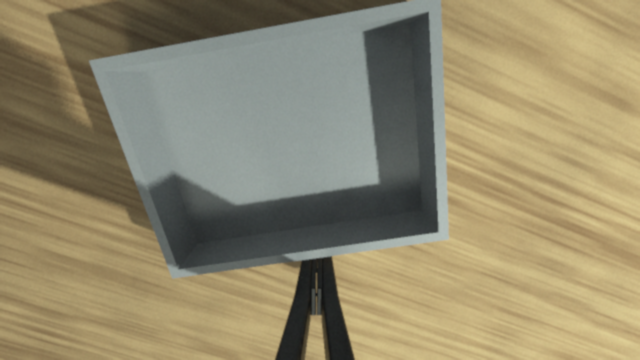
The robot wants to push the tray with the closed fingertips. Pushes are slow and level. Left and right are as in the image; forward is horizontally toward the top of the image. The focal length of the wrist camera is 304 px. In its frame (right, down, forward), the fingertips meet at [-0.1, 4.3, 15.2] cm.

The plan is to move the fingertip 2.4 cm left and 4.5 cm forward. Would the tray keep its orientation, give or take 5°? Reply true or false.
false
